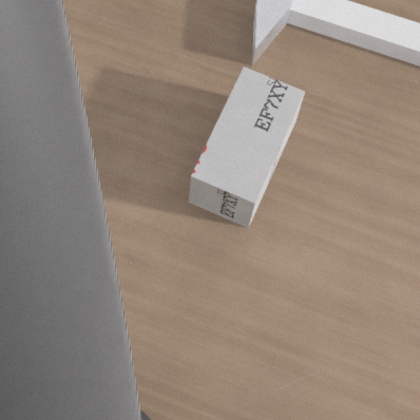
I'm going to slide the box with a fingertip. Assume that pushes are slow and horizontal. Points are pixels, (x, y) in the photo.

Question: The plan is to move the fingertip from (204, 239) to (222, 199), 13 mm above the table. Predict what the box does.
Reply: It slides along with almost no turn.
